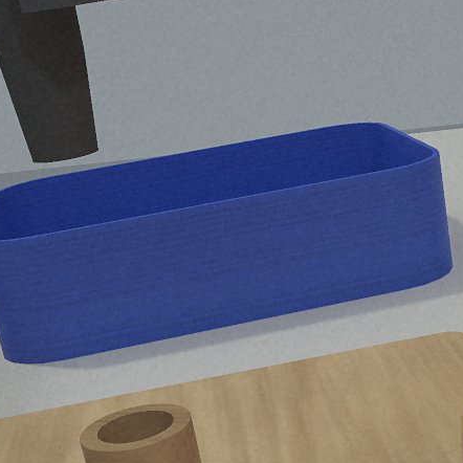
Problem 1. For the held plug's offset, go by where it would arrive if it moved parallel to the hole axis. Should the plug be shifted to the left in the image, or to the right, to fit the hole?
It should be shifted to the right.
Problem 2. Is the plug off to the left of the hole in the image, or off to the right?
It's off to the left.
